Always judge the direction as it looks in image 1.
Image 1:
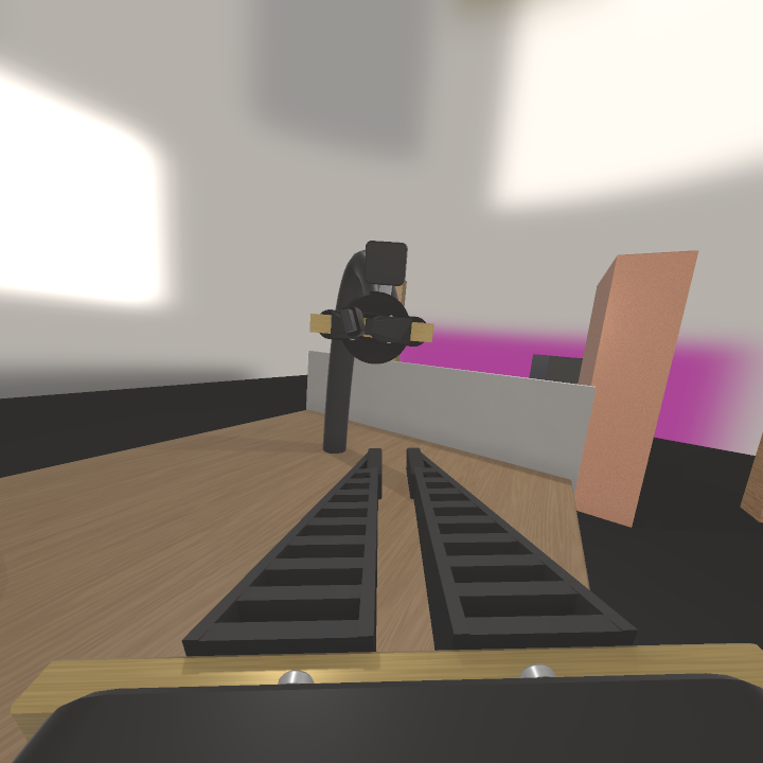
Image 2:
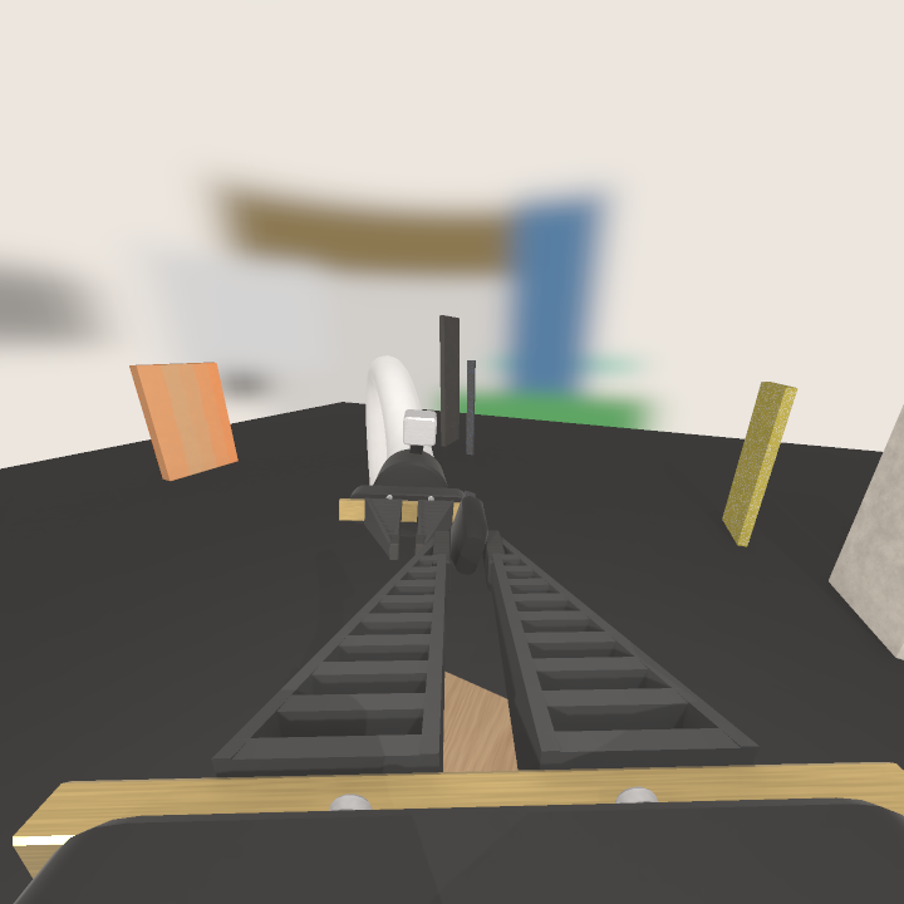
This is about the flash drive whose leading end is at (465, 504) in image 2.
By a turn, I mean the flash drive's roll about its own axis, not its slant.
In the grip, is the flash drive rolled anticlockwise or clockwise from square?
Anticlockwise

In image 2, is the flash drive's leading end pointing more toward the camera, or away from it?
Away

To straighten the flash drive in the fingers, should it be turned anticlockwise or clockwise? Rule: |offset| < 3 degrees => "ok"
Clockwise

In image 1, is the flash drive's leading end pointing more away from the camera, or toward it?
Toward
